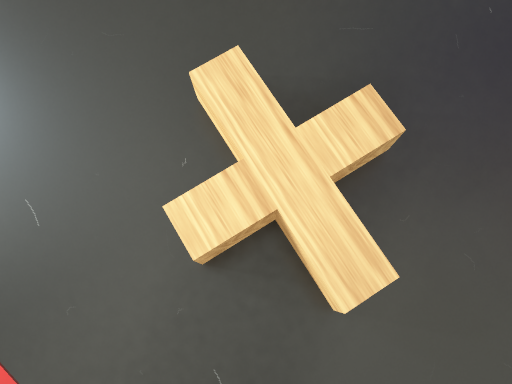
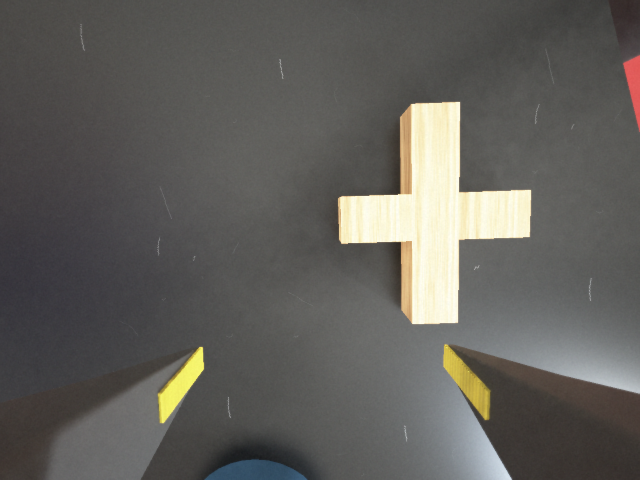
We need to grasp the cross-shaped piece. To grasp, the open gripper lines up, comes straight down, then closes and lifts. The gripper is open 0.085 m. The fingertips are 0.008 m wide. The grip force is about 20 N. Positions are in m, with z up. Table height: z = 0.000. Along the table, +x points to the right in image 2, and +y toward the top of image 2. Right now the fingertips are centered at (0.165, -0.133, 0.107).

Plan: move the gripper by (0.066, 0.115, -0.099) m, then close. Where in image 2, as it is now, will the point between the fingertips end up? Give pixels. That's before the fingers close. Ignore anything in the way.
(424, 110)

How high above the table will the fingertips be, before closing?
0.008 m

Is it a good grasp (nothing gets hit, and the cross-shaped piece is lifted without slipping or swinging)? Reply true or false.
true

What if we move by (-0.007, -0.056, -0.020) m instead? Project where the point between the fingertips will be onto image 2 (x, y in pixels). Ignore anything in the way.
(305, 457)

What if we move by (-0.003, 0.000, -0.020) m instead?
(315, 334)

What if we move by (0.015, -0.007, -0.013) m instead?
(359, 358)

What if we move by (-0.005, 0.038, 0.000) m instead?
(308, 250)

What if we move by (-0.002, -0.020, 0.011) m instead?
(316, 431)

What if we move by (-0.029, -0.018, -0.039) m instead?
(263, 352)

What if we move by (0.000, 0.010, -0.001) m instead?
(323, 328)

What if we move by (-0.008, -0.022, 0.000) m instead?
(301, 416)
